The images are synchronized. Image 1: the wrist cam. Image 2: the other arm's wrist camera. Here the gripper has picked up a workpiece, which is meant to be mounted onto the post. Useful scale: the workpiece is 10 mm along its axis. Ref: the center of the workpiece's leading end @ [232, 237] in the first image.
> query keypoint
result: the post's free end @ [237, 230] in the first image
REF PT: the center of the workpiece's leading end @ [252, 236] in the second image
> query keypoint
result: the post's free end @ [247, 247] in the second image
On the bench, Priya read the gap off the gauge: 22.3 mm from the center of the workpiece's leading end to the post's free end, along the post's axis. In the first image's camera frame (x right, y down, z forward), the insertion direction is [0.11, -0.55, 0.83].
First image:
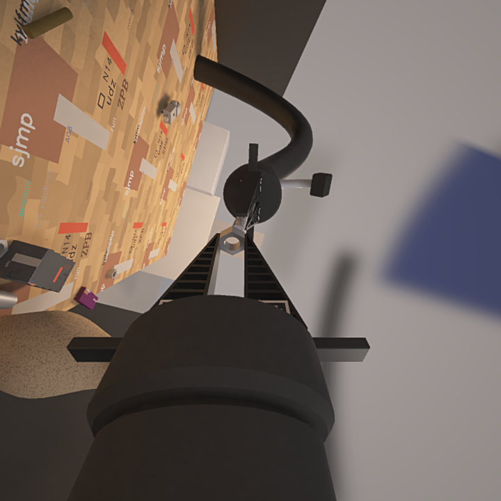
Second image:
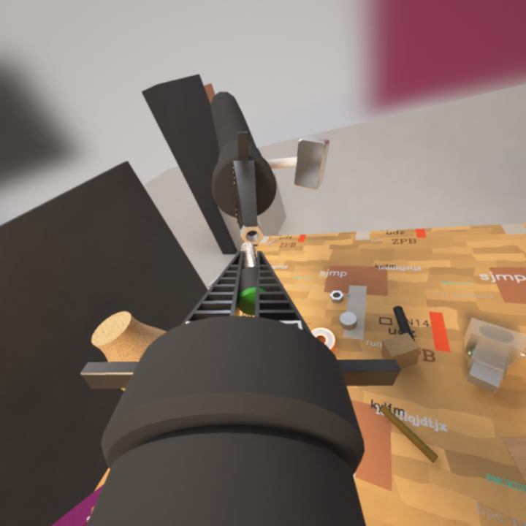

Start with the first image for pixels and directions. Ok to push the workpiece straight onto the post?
Not yet. Swing the workpiece's back end 7° left, pivoting on its leading end. Shift the workpiece 1.8 mm right and 5.2 mm farther from the camera. Then slide it straight on.
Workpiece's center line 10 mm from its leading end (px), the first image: [232, 243]
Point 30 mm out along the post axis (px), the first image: [231, 248]
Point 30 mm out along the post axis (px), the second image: [246, 232]
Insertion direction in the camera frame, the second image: [0.11, 0.54, -0.84]
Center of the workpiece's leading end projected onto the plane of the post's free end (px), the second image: [254, 247]
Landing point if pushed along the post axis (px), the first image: [237, 225]
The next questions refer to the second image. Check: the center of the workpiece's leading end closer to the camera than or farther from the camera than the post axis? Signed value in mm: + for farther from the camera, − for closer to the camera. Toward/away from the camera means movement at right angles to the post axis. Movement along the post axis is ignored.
+0.7
